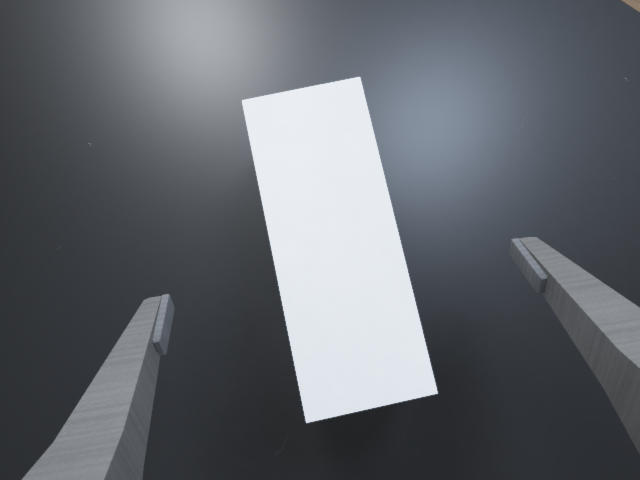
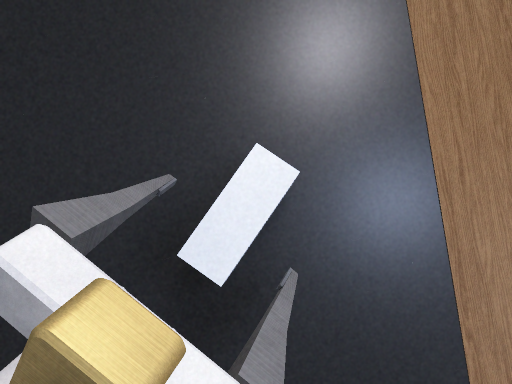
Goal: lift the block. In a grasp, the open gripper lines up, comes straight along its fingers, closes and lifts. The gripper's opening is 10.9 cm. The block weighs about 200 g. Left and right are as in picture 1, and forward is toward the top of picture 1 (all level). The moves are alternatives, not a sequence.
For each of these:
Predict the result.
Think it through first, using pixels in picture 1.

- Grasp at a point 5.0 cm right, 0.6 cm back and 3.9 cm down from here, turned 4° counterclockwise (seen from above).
Open fingertips: (329, 332) and (596, 268)
Their height above the table: 1.1 cm
Way in: a finger hits the block at (346, 405).
Answer: A finger hits the block on the way in.

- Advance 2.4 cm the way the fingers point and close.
Open fingertips: (180, 255) and (481, 208)
Their height above the table: 3.3 cm
Way in: clear.
The fingers overlap it by 3.0 cm from their tips.
Width at the pads: 4.1 cm
Once gripped, the pads press on it head-on.
Weight: about 200 g
Center of mass: (332, 251)
The pads can hold that.
Answer: It's held firmly, and lifts cleanly.
